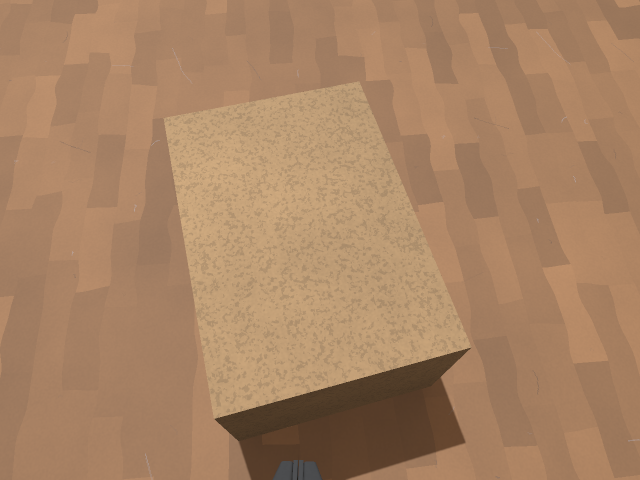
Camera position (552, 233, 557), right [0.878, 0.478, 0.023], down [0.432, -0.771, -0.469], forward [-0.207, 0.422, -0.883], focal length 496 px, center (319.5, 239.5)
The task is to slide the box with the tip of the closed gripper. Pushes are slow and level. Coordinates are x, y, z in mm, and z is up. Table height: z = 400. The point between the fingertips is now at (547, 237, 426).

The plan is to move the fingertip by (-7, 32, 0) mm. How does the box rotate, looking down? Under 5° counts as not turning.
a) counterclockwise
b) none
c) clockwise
a

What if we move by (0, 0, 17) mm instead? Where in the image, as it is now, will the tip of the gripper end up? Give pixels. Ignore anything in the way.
(297, 469)

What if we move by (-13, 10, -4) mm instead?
(275, 411)
